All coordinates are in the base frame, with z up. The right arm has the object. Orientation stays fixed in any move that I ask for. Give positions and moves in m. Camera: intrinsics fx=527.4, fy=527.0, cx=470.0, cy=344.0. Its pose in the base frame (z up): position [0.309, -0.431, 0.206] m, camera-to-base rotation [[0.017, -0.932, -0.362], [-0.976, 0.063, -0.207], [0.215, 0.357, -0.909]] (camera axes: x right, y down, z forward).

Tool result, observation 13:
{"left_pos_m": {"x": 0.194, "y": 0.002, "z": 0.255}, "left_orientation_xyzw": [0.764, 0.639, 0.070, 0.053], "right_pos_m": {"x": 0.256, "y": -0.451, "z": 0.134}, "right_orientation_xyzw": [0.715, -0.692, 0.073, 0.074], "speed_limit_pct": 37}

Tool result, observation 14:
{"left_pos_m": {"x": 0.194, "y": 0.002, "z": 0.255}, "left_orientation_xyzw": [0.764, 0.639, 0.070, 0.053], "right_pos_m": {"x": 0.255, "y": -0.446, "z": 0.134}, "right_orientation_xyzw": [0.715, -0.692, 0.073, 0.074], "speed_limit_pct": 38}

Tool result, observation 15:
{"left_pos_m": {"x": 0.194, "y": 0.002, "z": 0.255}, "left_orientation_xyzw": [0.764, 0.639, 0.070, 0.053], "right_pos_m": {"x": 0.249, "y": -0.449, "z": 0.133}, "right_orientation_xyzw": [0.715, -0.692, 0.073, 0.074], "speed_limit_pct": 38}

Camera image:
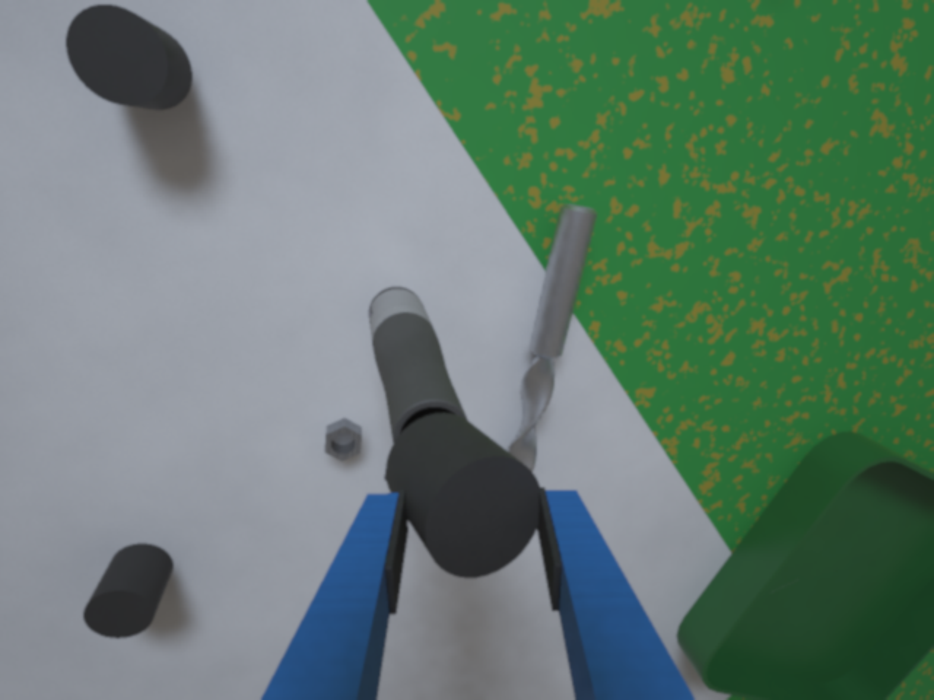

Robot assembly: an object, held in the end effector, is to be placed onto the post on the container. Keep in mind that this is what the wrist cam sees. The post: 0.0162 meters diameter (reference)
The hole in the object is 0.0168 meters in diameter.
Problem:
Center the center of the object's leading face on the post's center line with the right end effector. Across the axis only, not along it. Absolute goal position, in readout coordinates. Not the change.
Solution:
{"x": 0.253, "y": -0.449, "z": 0.133}
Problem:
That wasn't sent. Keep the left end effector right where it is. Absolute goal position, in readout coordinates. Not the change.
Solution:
{"x": 0.194, "y": 0.002, "z": 0.255}
